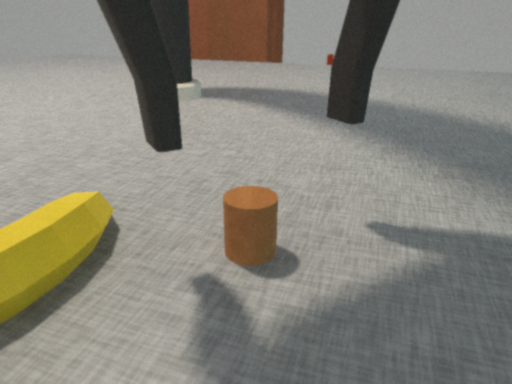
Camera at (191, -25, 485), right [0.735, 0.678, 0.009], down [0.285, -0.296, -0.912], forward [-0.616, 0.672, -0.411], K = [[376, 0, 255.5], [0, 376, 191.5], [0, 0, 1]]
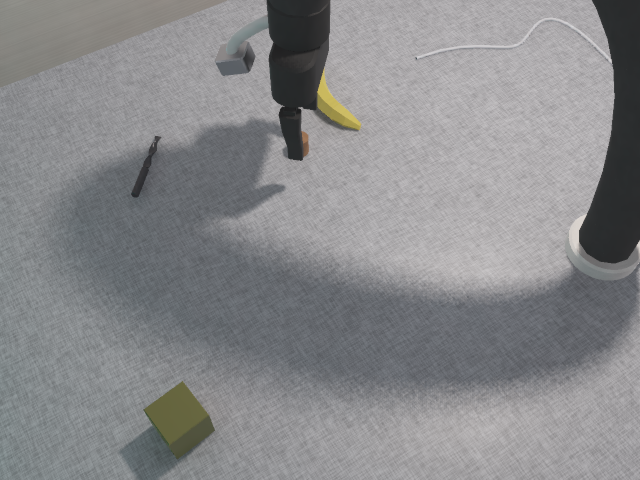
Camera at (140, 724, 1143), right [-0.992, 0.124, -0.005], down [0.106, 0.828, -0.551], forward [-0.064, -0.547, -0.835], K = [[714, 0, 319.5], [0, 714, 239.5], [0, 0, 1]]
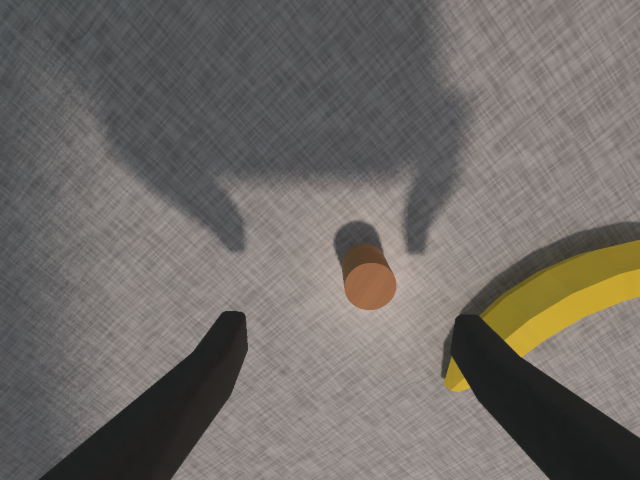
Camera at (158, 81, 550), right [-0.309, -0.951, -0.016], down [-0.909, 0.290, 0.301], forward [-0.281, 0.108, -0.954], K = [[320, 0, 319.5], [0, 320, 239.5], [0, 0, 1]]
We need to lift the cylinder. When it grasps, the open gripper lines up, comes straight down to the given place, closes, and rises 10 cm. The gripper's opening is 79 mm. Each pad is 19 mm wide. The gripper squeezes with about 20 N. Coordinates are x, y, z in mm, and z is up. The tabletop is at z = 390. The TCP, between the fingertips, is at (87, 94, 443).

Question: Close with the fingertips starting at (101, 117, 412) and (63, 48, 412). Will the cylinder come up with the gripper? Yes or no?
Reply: Yes
